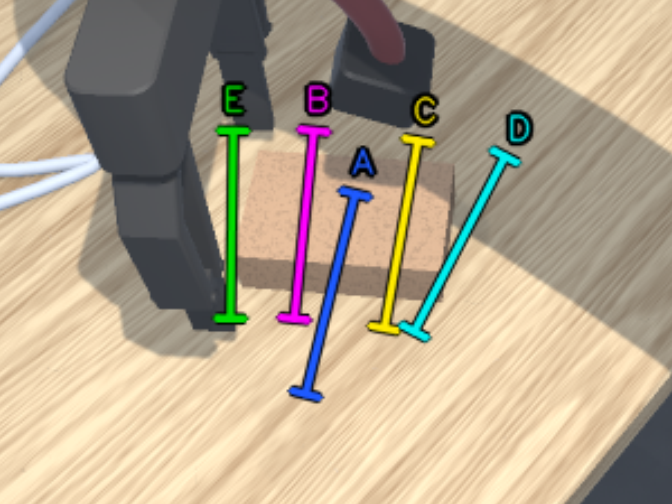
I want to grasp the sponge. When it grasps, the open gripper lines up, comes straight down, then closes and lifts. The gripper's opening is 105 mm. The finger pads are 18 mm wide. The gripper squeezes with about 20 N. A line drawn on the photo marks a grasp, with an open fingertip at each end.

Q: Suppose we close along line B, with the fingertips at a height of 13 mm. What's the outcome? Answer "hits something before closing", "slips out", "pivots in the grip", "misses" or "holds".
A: holds
